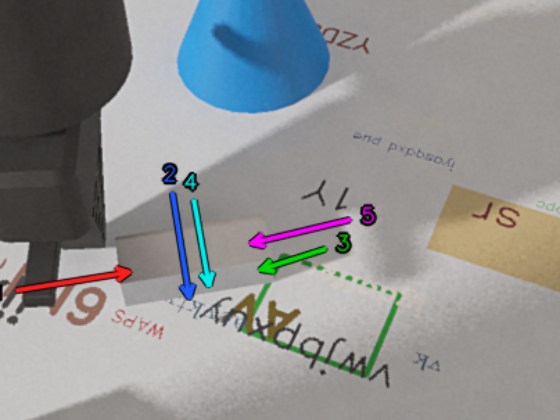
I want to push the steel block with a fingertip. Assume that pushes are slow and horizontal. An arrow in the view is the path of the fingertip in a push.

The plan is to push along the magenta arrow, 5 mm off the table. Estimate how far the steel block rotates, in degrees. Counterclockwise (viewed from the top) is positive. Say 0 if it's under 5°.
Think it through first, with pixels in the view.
The push goes from (349, 219) to (251, 243).
In the view, it goes mostly left.
The center of mass is at (194, 259).
The push's line passes through the center of mass.
Pushing left, through the center of mass, slides it with almost no turn.
Answer: 0
